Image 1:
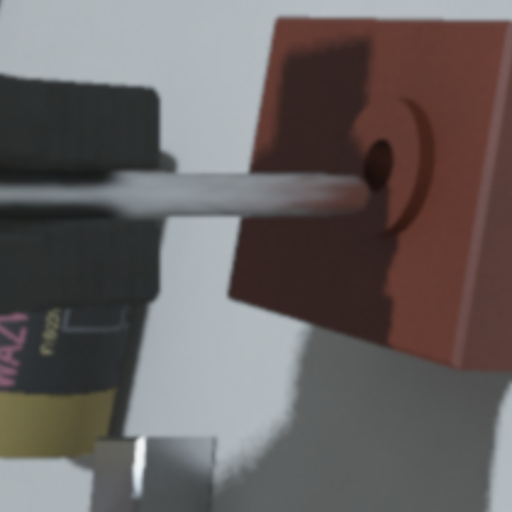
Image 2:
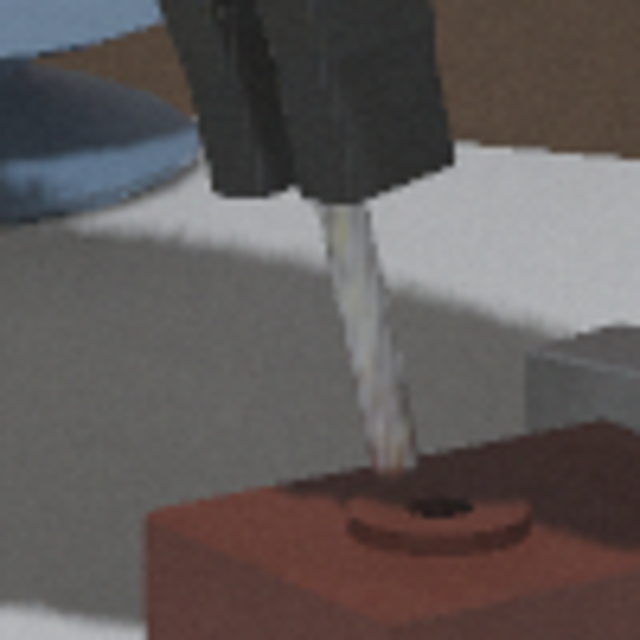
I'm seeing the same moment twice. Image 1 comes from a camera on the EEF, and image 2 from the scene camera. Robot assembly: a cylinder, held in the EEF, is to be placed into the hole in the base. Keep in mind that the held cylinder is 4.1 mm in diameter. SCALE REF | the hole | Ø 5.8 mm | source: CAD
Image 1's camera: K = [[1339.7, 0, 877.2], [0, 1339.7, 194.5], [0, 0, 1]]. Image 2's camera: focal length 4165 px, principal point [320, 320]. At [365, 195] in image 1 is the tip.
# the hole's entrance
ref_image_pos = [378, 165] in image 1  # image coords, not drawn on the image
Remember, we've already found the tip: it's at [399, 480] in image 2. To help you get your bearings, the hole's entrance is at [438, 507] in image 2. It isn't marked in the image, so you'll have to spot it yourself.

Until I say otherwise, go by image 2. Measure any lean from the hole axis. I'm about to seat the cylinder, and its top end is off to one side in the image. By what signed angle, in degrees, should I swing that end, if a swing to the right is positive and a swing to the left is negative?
11°
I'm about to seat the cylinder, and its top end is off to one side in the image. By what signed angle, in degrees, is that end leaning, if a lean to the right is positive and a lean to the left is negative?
-11°
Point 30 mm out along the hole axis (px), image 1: [71, 116]
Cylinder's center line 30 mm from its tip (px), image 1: [71, 195]
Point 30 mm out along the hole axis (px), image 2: [440, 148]
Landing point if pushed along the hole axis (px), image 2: [399, 501]
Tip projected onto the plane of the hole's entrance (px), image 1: [381, 197]
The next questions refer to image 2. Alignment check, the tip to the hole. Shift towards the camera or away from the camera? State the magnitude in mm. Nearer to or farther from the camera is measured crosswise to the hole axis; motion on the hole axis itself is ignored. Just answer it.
Towards, 1.7 mm
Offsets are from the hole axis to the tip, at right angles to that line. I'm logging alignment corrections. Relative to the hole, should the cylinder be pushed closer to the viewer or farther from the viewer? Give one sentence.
It should be pushed closer to the viewer.
